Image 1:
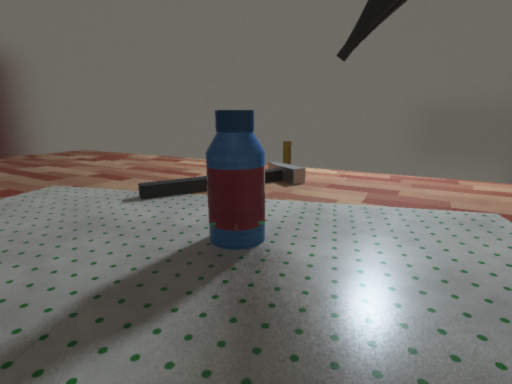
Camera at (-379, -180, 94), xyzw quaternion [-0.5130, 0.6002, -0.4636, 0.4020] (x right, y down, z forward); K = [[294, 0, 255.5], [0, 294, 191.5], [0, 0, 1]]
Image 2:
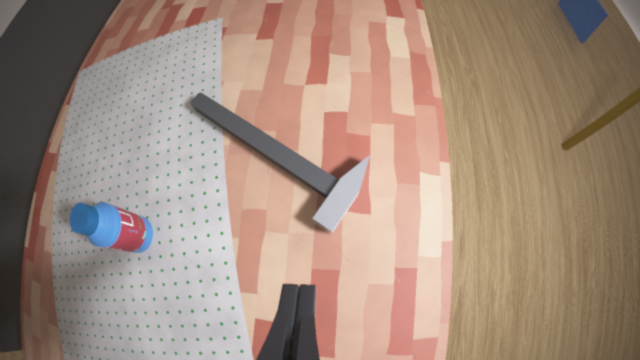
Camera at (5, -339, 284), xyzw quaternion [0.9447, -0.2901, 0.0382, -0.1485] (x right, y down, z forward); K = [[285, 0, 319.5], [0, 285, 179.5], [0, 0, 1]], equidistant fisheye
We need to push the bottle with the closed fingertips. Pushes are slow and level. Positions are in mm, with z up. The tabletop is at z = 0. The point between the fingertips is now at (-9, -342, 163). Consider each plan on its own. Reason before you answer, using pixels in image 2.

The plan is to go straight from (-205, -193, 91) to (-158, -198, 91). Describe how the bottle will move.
Center of mass: (115, 228)
Path: (57, 239) to (85, 219)
The push is 91 mm up, and the edge of the base is 22 mm past the center of mass.
Tipping takes table friction over about 0.2, and most tables have more.
Answer: It starts to tip over.

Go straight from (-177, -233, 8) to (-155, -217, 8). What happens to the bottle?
Center of mass: (115, 228)
Path: (134, 268) to (142, 246)
The push is 8 mm up, and the edge of the base is 22 mm past the center of mass.
Tipping takes table friction over about 2.8, and most tables have less.
Answer: It slides along, and stays upright.

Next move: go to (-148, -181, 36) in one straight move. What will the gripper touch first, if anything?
Path of the gripper's tip: (299, 292) to (121, 210)
Height above the table: 163 mm to 36 mm
After 212 mm, a finger hits the bottle at (114, 227).
Answer: The bottle

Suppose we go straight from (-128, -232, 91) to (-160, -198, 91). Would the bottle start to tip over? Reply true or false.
Center of mass: (115, 228)
Path: (117, 235) to (84, 220)
The push is 91 mm up, and the edge of the base is 22 mm past the center of mass.
Tipping takes table friction over about 0.2, and most tables have more.
Answer: true

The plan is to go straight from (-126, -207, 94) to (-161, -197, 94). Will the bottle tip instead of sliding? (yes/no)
Center of mass: (115, 228)
Path: (107, 208) to (81, 219)
The push is 94 mm up, and the edge of the base is 22 mm past the center of mass.
Tipping takes table friction over about 0.2, and most tables have more.
Answer: yes
